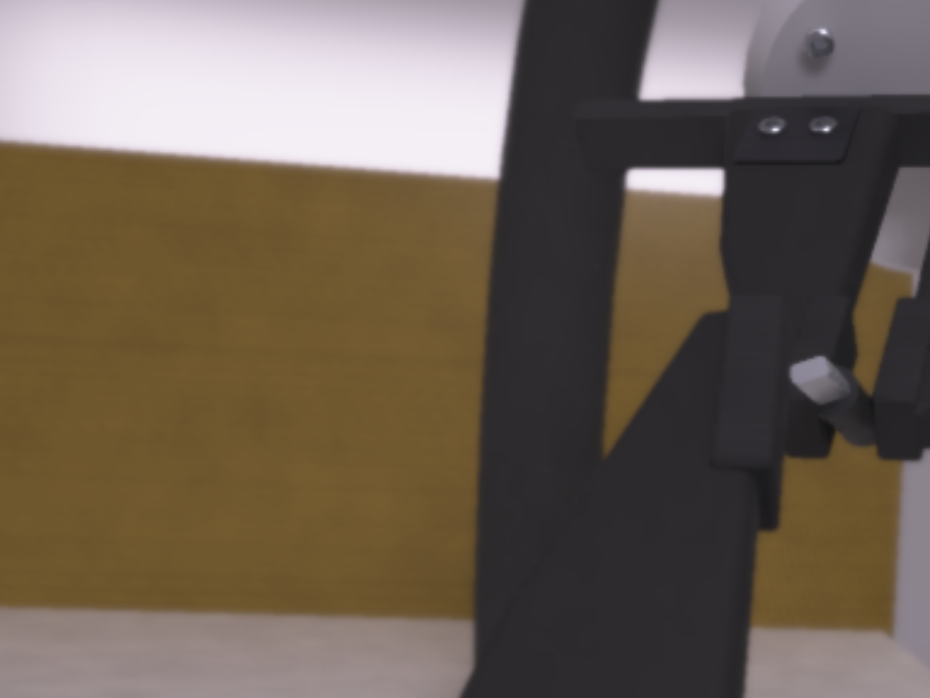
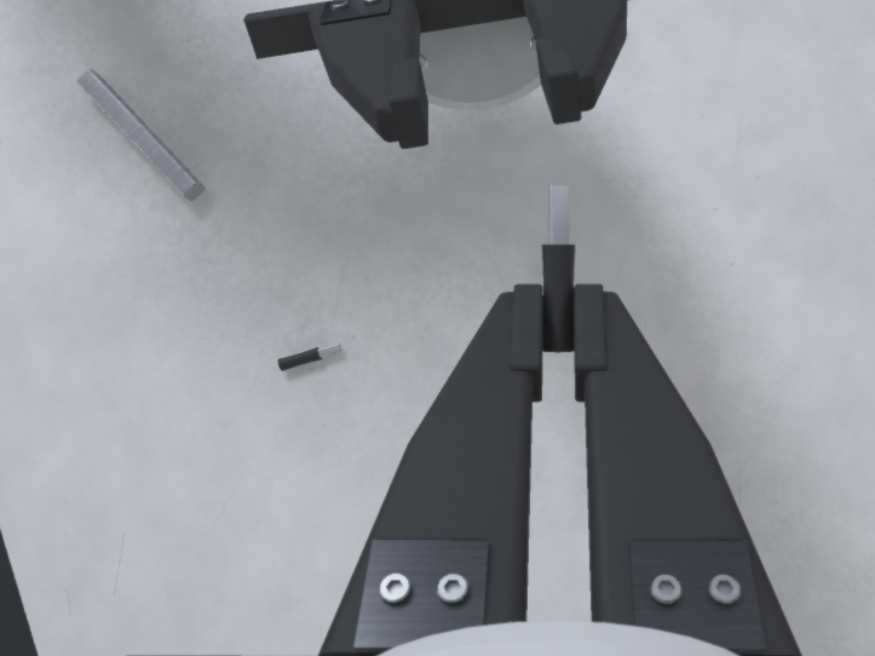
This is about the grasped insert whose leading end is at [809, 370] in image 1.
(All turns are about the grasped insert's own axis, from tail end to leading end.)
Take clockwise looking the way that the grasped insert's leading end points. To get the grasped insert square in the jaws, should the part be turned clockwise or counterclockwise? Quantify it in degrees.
20° counterclockwise
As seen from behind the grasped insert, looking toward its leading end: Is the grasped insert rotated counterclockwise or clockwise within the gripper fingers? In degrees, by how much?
20° clockwise
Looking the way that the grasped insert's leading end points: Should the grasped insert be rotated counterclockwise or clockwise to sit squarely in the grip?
counterclockwise
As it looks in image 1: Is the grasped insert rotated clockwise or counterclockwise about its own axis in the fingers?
counterclockwise
